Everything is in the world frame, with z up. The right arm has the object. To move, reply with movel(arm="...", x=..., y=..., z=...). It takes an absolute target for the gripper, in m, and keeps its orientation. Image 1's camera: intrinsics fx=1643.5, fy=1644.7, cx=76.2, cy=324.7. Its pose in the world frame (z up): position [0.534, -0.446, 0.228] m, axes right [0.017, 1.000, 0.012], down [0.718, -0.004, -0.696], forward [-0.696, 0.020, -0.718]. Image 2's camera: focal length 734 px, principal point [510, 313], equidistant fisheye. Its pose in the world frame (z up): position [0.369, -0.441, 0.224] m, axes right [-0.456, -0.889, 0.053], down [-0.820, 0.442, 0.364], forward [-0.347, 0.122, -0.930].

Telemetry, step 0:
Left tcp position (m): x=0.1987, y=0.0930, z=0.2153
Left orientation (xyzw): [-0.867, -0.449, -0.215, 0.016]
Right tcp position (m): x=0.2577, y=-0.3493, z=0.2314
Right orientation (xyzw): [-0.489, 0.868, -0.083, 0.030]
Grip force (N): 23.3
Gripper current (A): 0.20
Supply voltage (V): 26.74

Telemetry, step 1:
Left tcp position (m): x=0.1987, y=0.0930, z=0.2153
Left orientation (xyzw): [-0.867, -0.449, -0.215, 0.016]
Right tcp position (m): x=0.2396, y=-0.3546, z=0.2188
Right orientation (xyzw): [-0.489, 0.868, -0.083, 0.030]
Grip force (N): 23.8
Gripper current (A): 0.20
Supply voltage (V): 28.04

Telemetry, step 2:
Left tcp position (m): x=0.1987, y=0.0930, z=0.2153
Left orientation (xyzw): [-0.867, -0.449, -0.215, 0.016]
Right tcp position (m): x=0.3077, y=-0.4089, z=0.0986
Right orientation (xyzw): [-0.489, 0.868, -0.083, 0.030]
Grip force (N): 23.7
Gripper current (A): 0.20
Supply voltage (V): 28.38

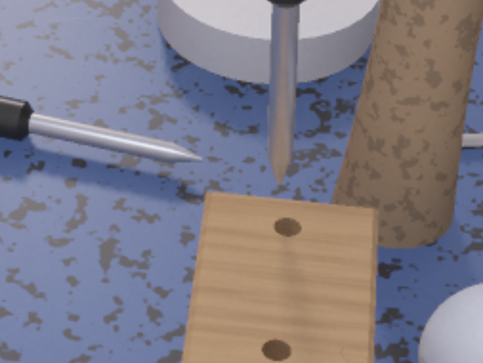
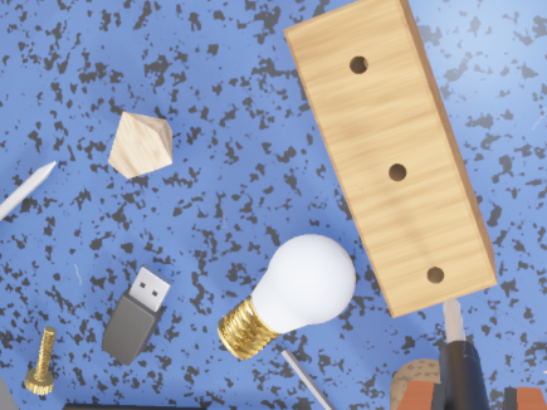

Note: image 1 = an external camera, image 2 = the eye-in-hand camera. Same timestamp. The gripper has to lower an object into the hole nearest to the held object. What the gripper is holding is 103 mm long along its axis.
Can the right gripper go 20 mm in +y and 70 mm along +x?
movel(arm="right", x=0.3777, y=-0.3889, z=0.0986)

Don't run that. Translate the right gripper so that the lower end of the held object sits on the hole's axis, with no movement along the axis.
movel(arm="right", x=0.3142, y=-0.4076, z=0.0986)

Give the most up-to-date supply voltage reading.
28.38 V
